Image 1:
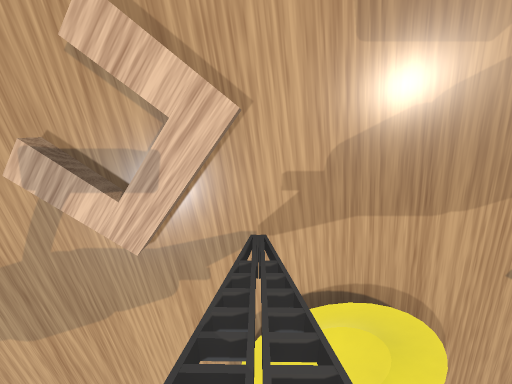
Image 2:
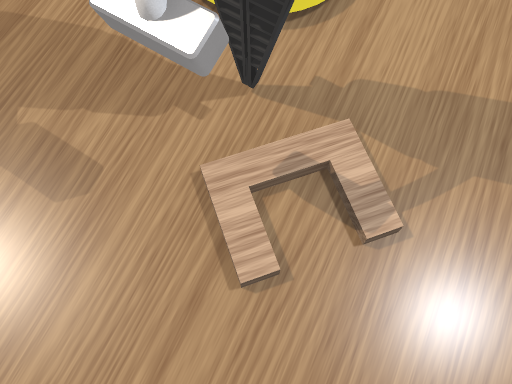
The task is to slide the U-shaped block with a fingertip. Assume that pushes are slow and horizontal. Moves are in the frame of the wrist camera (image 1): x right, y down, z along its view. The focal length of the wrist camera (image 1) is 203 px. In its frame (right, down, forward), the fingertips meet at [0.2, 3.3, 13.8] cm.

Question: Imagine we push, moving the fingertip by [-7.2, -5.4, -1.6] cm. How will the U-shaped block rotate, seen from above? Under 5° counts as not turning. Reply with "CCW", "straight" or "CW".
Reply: straight

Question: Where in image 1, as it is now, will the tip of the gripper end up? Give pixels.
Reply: [138, 156]
